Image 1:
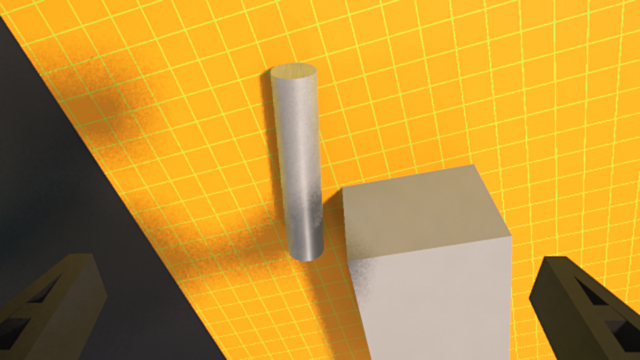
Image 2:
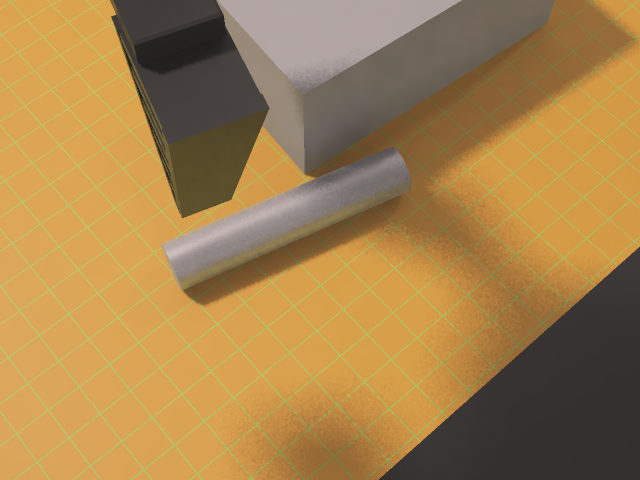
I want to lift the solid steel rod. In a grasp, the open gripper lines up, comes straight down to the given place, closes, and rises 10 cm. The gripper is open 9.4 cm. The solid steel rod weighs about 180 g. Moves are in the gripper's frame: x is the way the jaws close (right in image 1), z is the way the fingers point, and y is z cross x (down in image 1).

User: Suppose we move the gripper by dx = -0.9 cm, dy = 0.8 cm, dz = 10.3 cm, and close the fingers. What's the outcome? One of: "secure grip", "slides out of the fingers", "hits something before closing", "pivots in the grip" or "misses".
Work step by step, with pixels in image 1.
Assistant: Open fingertips: [183, 106] and [411, 108]
Their height above the table: 0.7 cm
Way in: clear.
The fingers overlap it by 1.1 cm from their tips.
Width at the pads: 1.8 cm
Once gripped, the pads press on it head-on.
Weight: about 180 g
Center of mass: [300, 170], 3.0 cm horizontally from the middle of where it's gripped
The pads can hold that.
Answer: secure grip

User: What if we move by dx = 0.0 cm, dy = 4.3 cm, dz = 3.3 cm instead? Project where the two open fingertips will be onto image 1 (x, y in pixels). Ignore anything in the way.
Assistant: [174, 295] and [461, 297]

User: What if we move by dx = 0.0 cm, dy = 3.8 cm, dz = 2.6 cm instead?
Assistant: [166, 302] and [469, 304]

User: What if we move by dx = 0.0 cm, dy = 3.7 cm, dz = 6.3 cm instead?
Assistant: [193, 223] and [443, 224]

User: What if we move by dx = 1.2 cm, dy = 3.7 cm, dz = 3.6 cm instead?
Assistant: [211, 277] and [500, 278]

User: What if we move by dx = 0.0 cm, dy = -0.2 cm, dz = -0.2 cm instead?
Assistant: [95, 275] and [540, 277]

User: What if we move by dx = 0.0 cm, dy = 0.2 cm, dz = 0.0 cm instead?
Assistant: [102, 281] and [533, 283]

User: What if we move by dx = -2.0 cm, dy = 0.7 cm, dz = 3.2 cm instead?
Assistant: [80, 209] and [413, 211]
